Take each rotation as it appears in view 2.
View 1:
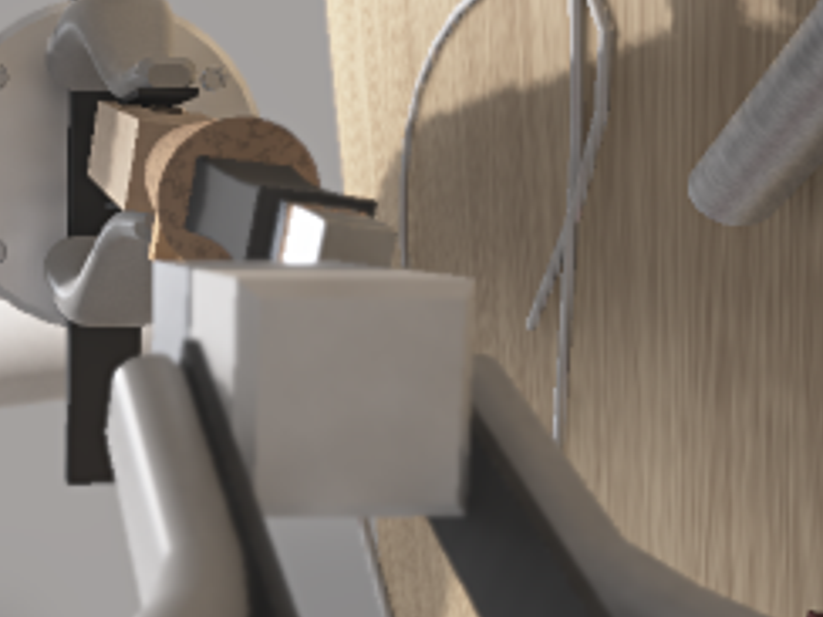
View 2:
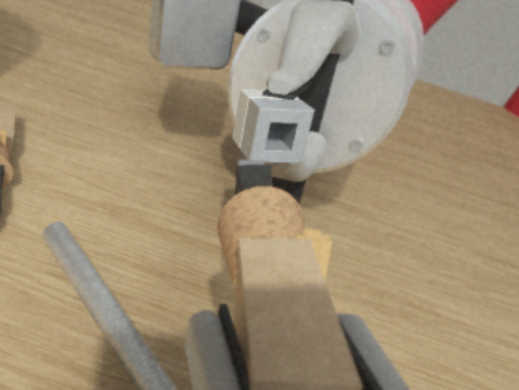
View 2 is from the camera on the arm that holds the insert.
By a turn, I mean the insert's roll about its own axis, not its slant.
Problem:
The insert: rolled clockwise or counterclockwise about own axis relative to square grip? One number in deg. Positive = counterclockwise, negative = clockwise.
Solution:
6.5

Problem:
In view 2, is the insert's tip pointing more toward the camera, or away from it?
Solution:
Away
